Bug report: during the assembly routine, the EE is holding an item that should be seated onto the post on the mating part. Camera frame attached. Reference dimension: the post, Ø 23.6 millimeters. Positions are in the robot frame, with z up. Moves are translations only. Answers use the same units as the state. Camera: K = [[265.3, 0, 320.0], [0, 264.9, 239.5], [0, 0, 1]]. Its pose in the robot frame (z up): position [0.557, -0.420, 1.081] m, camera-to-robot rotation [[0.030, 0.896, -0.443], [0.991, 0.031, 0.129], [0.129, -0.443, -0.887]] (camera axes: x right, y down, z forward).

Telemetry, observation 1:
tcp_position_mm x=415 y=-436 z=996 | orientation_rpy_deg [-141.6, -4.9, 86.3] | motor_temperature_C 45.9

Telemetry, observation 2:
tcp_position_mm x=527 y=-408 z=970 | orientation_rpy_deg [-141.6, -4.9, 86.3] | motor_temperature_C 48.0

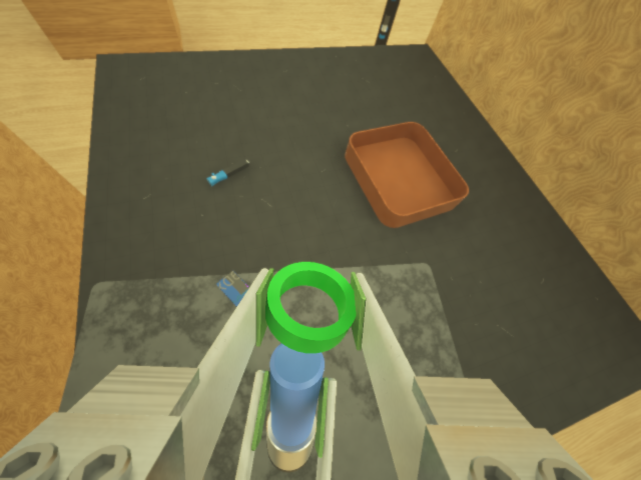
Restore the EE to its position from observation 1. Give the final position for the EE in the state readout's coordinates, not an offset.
x=415 y=-436 z=996
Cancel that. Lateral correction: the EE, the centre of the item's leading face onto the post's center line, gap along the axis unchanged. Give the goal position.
x=531 y=-411 z=972
